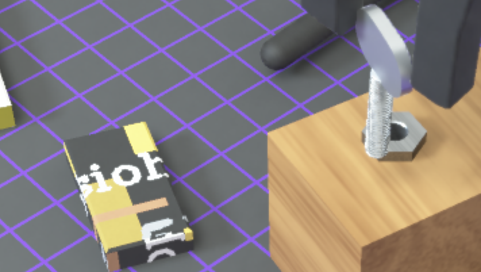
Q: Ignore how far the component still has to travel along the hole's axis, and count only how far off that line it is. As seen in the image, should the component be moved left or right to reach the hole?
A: Right
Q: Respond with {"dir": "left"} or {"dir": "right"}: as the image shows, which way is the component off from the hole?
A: {"dir": "left"}
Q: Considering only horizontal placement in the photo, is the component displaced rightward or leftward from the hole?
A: It's displaced leftward.
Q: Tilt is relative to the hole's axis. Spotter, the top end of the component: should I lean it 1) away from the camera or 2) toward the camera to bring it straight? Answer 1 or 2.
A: 1
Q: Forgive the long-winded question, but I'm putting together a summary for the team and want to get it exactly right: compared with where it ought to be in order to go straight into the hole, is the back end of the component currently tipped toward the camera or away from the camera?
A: Toward
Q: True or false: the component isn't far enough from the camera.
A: True
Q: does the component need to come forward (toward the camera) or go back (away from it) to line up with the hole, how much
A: back, 12.8 mm
